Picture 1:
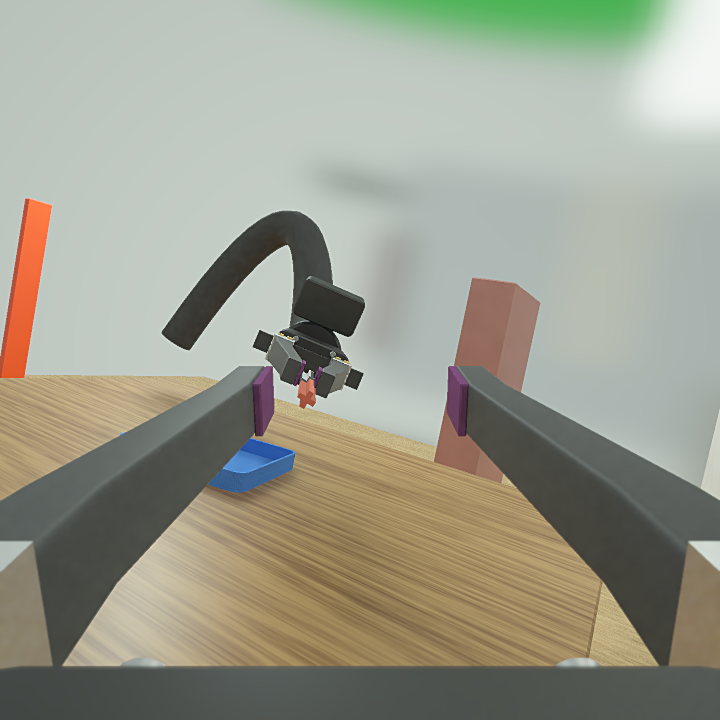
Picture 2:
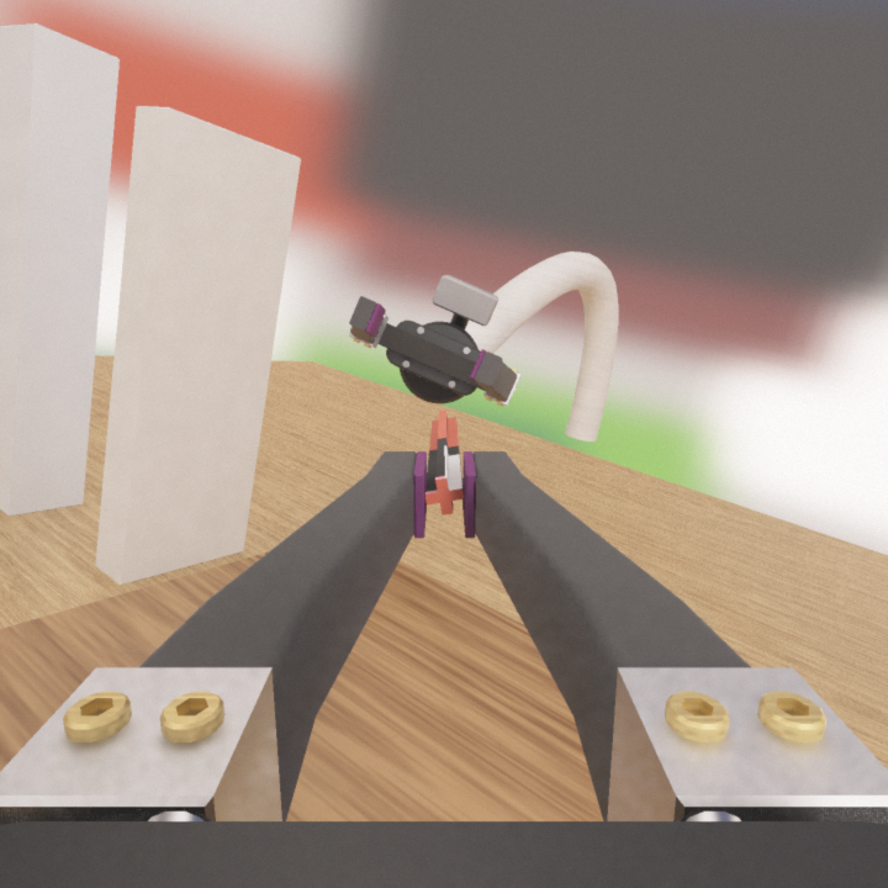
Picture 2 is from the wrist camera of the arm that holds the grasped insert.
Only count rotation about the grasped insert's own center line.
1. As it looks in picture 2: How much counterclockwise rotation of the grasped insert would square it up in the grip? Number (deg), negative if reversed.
-9.9
